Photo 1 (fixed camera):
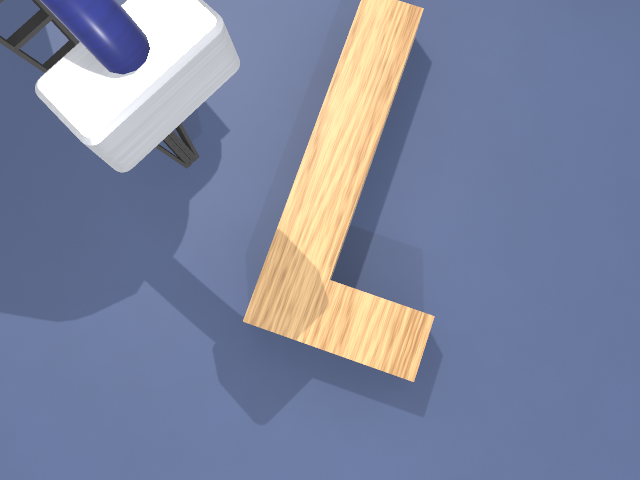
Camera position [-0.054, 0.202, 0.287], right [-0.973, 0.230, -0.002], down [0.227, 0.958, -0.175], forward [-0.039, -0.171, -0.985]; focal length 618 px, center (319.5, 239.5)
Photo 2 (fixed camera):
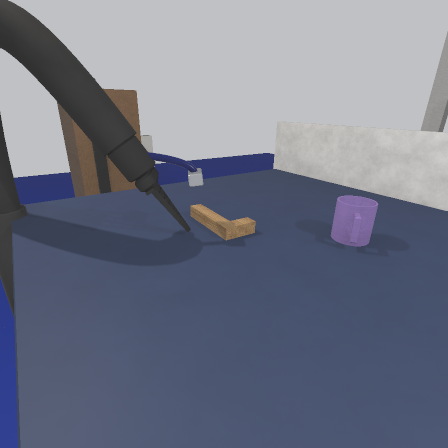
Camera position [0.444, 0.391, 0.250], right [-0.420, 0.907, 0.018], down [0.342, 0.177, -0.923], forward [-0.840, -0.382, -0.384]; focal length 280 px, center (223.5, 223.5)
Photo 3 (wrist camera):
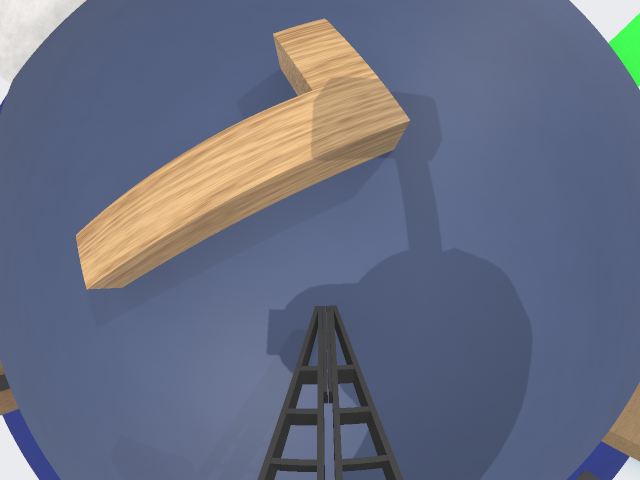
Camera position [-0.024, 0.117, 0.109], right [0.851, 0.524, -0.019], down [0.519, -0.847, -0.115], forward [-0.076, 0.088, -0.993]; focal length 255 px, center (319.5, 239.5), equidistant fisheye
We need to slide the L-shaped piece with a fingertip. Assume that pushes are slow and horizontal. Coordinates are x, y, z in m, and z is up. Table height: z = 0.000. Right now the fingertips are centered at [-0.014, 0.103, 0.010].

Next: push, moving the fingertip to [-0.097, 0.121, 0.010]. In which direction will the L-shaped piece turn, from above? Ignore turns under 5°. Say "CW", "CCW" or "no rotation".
CW
